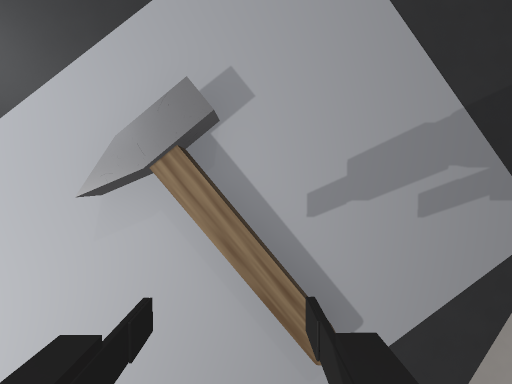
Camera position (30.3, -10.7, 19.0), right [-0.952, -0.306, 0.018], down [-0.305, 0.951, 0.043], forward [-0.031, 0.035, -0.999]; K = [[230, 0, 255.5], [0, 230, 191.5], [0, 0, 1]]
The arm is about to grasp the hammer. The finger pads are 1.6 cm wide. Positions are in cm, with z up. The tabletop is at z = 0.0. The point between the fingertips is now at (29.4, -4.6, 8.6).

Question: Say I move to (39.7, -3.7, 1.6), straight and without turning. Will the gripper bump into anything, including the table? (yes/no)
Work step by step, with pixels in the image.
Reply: Path of the gripper's tip: (229, 313) to (105, 232)
Height above the table: 8.6 cm to 1.6 cm
Nothing is in the way.
Answer: no

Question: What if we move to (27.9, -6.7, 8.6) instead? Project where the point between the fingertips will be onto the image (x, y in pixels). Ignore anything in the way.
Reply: (275, 279)

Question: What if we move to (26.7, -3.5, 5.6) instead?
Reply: (272, 315)

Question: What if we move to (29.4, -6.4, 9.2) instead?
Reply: (242, 283)

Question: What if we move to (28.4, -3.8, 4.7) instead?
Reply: (247, 293)

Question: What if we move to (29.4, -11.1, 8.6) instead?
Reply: (273, 179)

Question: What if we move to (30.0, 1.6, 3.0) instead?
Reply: (204, 347)

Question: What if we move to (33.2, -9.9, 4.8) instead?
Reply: (203, 180)

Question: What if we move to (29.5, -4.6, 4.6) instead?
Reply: (235, 277)
